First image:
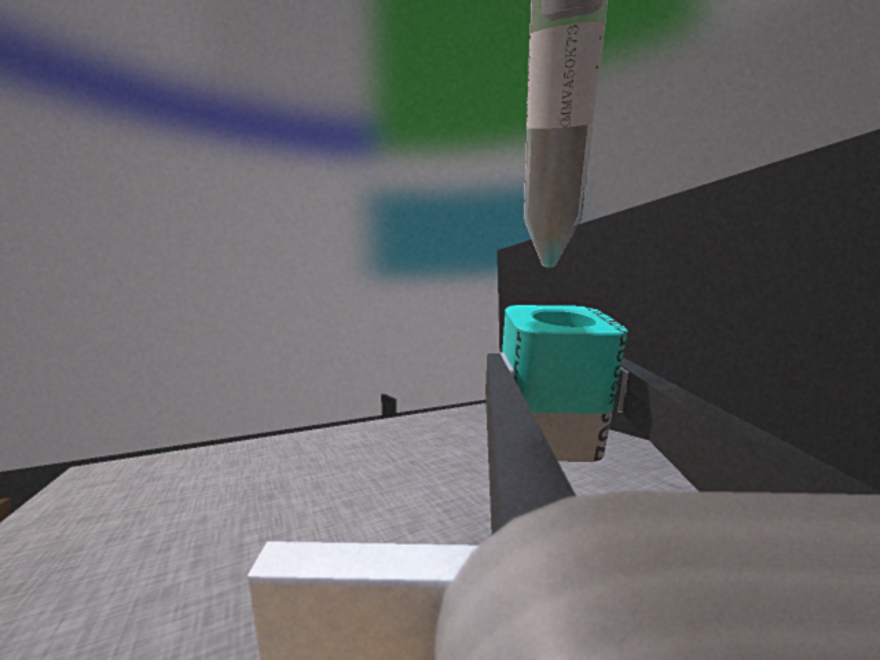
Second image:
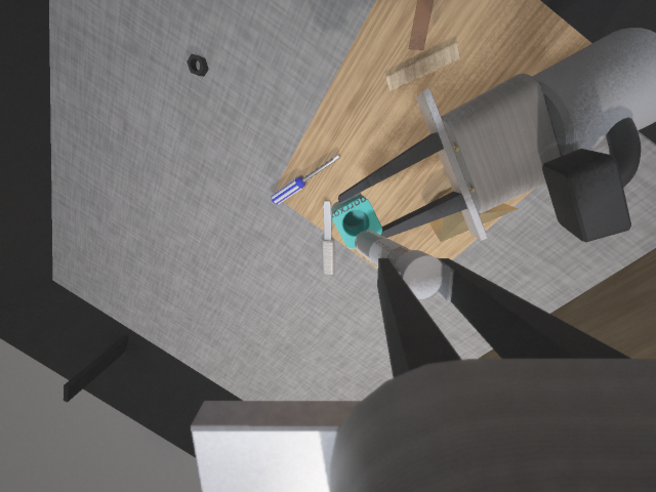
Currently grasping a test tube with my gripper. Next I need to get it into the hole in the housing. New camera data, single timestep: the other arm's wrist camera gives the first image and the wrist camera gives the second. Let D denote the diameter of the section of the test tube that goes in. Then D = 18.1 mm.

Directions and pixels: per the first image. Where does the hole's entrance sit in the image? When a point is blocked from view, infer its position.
[564, 316]
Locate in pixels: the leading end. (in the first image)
[548, 264]
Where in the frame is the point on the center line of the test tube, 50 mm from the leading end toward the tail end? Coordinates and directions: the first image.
[561, 93]
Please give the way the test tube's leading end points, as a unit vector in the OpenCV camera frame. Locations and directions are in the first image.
[0.09, 0.85, 0.53]
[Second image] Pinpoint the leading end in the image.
[358, 237]
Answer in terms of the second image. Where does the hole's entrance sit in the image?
[356, 223]
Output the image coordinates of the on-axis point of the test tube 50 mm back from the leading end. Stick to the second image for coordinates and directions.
[388, 255]
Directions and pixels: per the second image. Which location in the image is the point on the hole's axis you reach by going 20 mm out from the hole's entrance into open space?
[358, 228]
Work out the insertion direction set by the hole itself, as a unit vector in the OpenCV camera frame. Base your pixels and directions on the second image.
[0.01, -0.28, 0.96]
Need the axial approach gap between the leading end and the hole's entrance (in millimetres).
17.8 mm
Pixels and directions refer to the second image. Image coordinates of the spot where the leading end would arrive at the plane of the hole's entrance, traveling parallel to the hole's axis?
[356, 231]
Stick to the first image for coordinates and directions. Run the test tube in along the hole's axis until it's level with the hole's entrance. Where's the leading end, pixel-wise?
[543, 314]
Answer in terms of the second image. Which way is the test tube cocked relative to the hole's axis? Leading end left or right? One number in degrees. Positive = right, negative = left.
-15
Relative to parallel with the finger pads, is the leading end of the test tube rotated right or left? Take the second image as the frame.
left
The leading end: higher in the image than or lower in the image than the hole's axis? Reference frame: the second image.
lower
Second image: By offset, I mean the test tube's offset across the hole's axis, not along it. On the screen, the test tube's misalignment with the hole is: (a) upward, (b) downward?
(b) downward
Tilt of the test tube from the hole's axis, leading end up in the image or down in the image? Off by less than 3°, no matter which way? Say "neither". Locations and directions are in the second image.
neither
